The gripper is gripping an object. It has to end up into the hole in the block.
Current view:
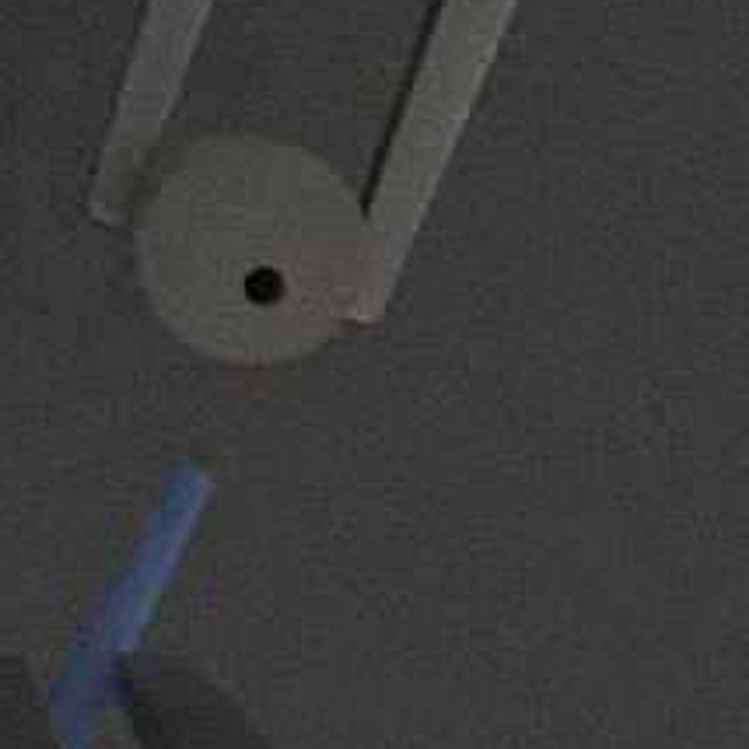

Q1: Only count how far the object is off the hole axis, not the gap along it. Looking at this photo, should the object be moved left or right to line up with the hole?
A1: It should be moved right.
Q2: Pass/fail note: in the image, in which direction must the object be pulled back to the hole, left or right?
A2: Right
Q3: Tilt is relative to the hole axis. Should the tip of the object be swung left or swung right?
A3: It should be swung left.
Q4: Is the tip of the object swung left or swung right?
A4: It's swung right.
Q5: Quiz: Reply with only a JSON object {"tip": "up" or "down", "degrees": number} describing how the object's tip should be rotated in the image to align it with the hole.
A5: {"tip": "down", "degrees": 9}
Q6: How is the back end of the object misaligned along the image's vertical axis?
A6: Tilted down
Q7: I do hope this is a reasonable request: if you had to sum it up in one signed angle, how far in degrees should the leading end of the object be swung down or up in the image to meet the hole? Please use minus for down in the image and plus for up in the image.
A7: -9°
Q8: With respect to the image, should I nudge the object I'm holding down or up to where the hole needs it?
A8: up
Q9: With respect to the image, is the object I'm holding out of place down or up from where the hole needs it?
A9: down
